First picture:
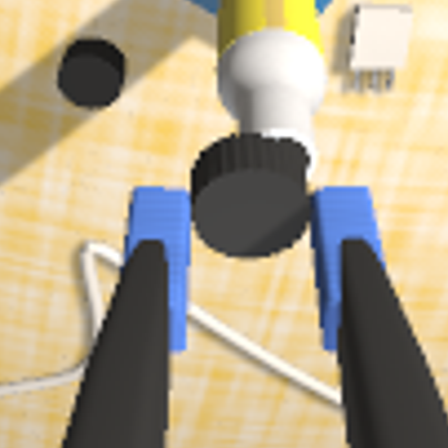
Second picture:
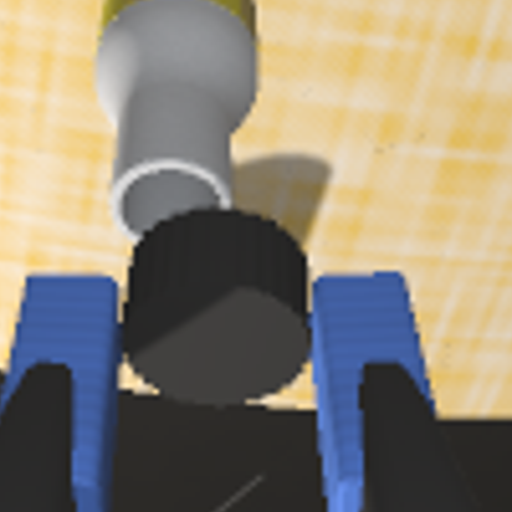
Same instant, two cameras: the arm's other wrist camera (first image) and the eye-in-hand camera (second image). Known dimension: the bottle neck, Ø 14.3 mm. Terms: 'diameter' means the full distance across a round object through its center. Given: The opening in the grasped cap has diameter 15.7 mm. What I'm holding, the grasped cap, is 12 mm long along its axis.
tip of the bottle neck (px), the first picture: [277, 161]
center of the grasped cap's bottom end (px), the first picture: [247, 177]
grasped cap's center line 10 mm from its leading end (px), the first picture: [250, 209]
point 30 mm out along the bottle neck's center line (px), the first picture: [284, 264]
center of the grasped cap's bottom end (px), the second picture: [219, 271]
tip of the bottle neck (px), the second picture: [171, 209]
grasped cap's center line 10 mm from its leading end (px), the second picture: [216, 335]
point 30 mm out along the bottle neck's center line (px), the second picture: [164, 399]
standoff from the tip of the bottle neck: 8 mm
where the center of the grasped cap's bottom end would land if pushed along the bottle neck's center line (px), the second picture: [218, 224]
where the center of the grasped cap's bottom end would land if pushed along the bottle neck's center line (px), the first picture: [247, 151]

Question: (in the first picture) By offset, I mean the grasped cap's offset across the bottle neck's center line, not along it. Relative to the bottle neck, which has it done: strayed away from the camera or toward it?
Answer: toward

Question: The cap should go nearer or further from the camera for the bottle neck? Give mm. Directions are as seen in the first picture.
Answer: Further, 3 mm.

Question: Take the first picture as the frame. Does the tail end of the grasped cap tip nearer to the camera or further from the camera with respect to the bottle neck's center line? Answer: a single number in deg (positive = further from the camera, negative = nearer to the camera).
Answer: -2.1

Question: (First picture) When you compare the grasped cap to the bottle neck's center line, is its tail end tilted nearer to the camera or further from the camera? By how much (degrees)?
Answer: nearer, 2.1°

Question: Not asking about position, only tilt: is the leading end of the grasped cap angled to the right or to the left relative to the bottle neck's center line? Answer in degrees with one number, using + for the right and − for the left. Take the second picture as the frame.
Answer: +2.3
